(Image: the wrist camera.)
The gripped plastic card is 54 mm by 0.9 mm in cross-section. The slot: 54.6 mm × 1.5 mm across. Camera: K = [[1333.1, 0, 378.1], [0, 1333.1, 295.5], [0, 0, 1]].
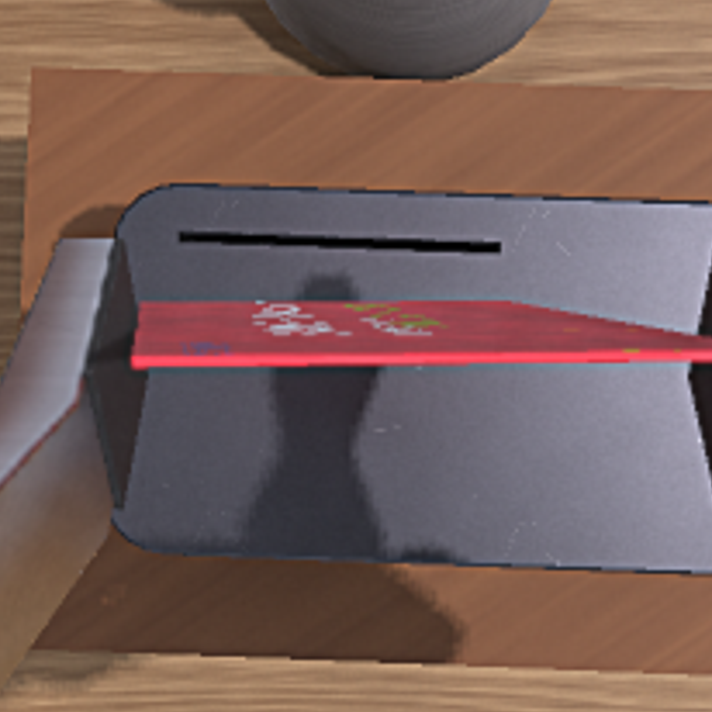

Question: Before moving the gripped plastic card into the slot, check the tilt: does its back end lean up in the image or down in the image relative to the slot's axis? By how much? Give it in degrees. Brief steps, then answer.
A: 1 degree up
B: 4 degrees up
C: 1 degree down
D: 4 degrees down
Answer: Tip at [329, 304]
50 mm back along its center line: [390, 328]
If it were straight, that would be at [308, 293]
The difference has a component of 34.2 px down in the image
At about 9.27 px/mm, that's 34.2 / 9.27 = 3.7 mm
Its back end leans asin(3.7 / 50) = 4° that way, so its tip points up in the image
Final answer: D
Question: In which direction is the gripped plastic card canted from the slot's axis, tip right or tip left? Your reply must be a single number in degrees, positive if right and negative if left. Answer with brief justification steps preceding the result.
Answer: Tip at [329, 304]
50 mm back along its center line: [390, 328]
If it were straight, that would be at [308, 293]
The difference has a component of 82.0 px right
At about 9.27 px/mm, that's 82.0 / 9.27 = 8.8 mm
Its back end leans asin(8.8 / 50) = 10° that way, so its tip points left
Final answer: -10
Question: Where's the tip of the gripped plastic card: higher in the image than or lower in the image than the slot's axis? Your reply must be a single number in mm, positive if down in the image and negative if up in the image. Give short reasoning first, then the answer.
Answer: Tip at [329, 304], slot at [339, 242]
Gap along the axis ≈ 33.5 mm
Pushed straight in, it lands at [338, 309]
Its miss has a component of 67.0 px down in the image
Scale that way ≈ 5.86 px/mm
Offset = 67.0 / 5.86 = 11.4 mm
Final answer: 11.4
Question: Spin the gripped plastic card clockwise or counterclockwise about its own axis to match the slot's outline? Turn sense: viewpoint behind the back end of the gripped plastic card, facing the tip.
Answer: Clockwise
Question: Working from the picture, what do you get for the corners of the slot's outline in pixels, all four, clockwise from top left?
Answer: [184, 232], [494, 243], [494, 252], [184, 241]
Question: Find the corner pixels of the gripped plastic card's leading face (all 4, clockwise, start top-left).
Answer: [150, 302], [501, 301], [501, 307], [150, 308]
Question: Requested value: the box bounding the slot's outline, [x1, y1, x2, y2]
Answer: [184, 232, 494, 252]
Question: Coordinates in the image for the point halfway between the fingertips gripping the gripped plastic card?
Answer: [418, 310]
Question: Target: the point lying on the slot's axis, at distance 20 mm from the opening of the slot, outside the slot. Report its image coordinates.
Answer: [334, 233]
